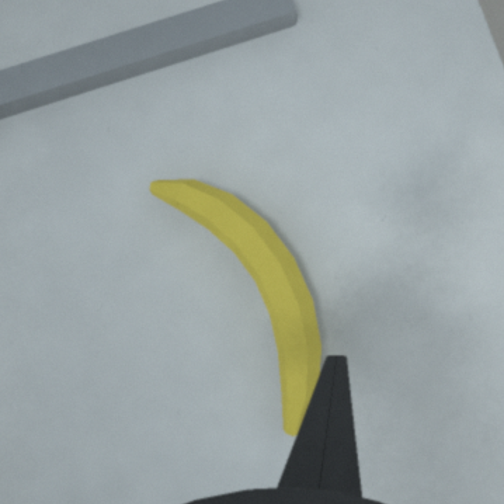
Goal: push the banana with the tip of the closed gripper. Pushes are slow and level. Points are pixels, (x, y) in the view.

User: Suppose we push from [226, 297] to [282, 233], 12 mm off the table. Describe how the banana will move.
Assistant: It slides, and turns clockwise by about 15° (seen from above).
